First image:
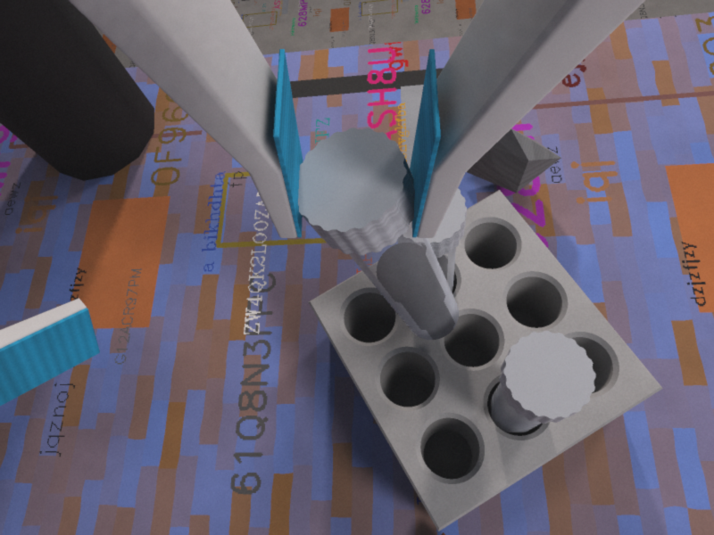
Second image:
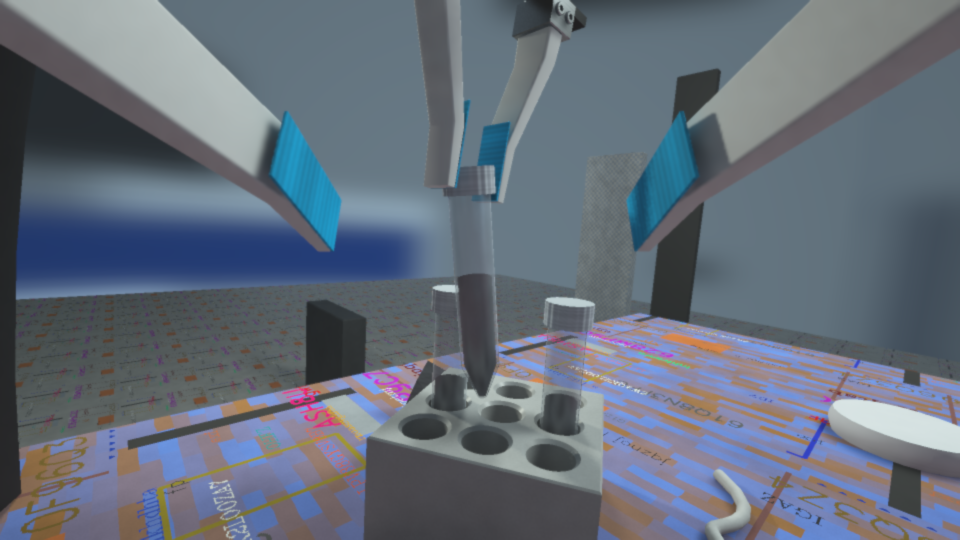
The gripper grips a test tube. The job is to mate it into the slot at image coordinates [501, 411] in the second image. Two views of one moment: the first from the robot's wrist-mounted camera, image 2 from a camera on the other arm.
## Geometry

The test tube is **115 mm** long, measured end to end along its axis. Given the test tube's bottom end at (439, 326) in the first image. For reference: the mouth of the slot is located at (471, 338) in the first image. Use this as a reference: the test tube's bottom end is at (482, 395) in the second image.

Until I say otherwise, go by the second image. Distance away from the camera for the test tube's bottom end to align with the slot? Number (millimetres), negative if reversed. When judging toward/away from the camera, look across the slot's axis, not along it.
7
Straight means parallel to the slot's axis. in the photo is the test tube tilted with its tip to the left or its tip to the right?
right
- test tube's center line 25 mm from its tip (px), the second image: (479, 351)
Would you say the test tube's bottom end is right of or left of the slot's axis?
left
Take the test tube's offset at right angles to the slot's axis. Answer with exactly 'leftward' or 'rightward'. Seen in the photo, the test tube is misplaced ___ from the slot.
leftward
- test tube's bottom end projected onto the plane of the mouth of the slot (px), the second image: (481, 415)
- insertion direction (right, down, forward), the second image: [-0.06, 0.99, 0.12]
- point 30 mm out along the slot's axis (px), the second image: (505, 357)
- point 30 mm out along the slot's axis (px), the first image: (476, 317)
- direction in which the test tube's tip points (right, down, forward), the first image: [0.30, 0.36, 0.88]
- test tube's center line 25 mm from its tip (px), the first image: (428, 307)
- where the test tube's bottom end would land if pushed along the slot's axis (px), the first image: (439, 333)
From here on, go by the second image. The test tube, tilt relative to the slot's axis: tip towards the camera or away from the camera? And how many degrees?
6.8 deg away
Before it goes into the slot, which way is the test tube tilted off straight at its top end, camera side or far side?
Camera side
